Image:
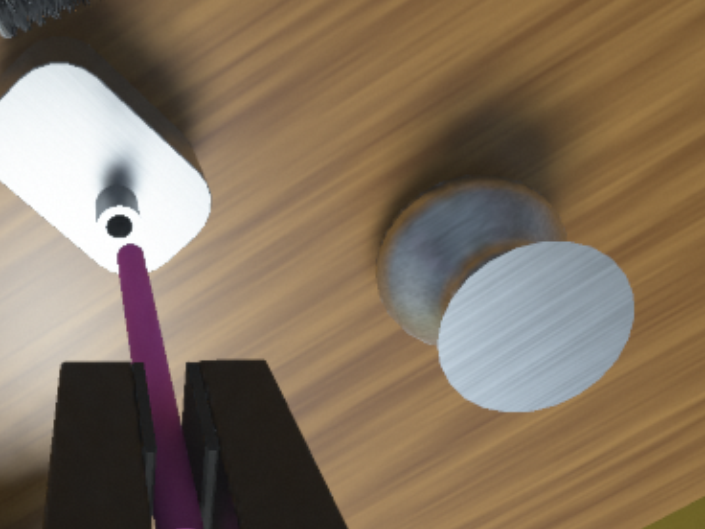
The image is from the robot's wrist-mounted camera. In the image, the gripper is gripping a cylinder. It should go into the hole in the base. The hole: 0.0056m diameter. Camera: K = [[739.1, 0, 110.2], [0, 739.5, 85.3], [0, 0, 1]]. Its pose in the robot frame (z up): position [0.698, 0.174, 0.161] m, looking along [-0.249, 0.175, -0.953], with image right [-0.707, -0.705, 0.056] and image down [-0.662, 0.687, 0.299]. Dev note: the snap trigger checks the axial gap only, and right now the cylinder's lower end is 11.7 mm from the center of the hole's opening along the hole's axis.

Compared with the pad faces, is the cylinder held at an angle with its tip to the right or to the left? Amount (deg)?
0°
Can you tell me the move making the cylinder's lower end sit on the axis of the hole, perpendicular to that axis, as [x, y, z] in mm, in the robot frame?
[0.8, 1.0, 0.0]
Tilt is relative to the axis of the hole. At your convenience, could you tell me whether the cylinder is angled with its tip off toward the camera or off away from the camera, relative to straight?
Away
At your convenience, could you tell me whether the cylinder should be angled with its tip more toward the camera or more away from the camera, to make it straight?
Toward
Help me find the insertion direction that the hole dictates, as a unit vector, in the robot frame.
[0.00, 0.00, -1.00]
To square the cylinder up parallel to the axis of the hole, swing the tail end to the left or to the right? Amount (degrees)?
1° left
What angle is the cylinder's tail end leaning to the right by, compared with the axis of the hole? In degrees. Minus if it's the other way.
1
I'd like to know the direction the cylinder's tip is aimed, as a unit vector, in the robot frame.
[-0.02, 0.03, -1.00]
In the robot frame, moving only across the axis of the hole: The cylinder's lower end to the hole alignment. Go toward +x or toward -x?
+x
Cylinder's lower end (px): [130, 255]
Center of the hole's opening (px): [119, 226]
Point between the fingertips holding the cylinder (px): [160, 423]
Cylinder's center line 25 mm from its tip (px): [144, 334]
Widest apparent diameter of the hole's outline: 27 px
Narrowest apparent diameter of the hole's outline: 24 px
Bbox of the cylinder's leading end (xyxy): [116, 243, 144, 268]
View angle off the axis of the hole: 28°
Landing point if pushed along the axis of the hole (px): [125, 226]
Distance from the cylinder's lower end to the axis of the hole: 1.3 mm
